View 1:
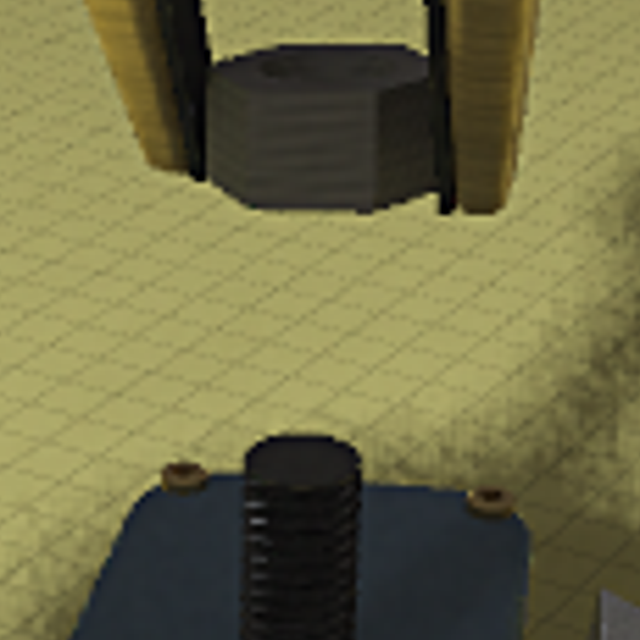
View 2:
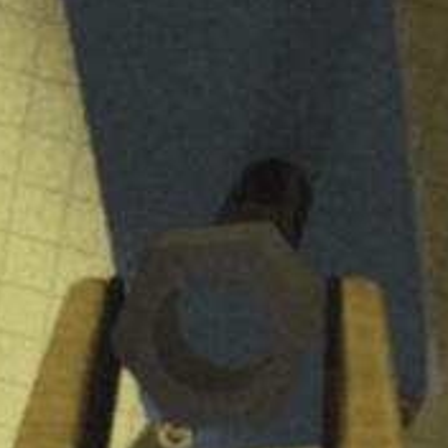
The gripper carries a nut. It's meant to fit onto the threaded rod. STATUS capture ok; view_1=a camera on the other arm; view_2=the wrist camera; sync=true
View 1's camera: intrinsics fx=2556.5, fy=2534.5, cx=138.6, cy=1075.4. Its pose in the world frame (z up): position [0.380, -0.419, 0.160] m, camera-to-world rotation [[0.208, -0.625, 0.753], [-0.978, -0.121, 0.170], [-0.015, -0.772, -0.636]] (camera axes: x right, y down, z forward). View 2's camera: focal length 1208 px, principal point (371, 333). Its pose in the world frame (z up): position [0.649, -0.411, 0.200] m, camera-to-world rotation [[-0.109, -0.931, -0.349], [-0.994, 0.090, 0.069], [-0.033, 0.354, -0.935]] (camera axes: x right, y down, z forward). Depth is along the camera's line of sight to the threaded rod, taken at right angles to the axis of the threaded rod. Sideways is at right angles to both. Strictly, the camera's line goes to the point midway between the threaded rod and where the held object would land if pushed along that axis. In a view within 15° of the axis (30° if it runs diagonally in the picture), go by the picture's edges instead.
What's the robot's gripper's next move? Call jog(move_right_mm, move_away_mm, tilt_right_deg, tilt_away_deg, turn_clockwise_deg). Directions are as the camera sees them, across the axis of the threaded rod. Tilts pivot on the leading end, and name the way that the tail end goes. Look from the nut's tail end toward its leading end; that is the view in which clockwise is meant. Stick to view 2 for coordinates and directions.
jog(-1.0, 1.2, 5, 4, 0)
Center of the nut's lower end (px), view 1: (326, 185)
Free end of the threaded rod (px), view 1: (302, 456)
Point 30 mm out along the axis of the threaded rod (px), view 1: (311, 146)
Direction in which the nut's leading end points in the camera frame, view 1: [0.03, 0.84, 0.55]
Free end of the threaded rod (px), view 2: (250, 248)
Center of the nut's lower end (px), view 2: (232, 312)
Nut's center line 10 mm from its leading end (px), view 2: (213, 336)
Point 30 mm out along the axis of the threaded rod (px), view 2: (215, 329)
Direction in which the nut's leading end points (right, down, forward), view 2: [0.08, -0.26, 0.96]
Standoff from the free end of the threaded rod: 26.4 mm
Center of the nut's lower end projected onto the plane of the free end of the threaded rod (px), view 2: (260, 243)
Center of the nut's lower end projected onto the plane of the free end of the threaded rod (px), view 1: (318, 455)
